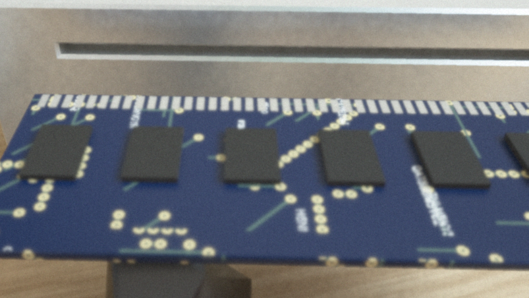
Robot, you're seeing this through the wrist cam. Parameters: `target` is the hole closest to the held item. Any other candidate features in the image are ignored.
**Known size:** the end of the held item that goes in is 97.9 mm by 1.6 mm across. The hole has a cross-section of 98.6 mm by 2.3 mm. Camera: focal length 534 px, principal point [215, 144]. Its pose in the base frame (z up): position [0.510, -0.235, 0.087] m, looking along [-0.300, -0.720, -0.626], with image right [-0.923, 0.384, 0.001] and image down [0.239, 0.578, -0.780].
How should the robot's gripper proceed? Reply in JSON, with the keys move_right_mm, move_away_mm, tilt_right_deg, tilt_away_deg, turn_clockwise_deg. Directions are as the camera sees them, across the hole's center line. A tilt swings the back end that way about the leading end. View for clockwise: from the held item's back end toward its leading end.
{"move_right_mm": 0.0, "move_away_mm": 0.0, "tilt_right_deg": 0, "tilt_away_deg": 0, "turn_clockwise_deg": 0}
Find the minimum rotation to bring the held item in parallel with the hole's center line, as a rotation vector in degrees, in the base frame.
[0, 0, 0]
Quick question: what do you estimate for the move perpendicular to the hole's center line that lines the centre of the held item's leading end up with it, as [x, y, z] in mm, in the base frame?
[0.0, 0.0, 0.0]
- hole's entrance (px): [314, 54]
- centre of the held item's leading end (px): [326, 102]
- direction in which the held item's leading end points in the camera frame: [0.03, -0.63, 0.78]
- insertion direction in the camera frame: [0.03, -0.63, 0.78]
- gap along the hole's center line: 16.2 mm
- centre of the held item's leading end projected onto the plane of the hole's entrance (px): [314, 54]
